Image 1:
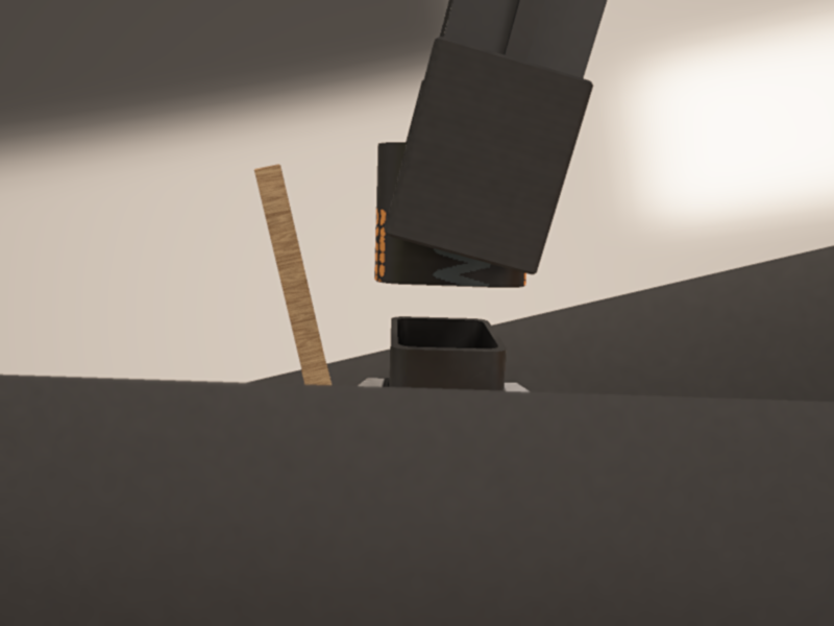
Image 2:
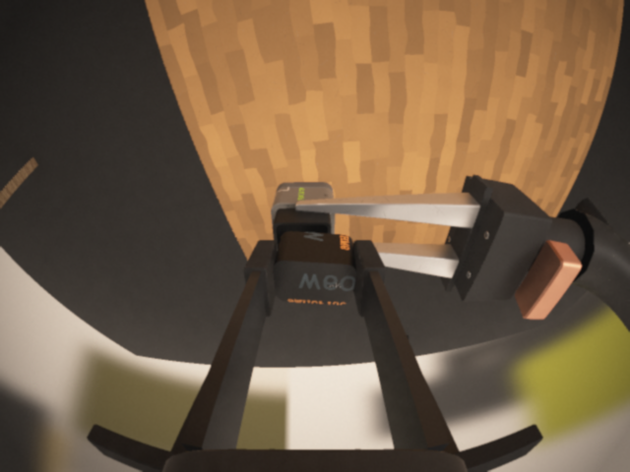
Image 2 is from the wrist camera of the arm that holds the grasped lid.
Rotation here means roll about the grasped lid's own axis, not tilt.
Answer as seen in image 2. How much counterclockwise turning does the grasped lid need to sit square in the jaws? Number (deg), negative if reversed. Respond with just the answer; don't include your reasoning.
2
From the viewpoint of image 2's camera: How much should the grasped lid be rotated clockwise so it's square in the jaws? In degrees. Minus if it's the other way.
-2
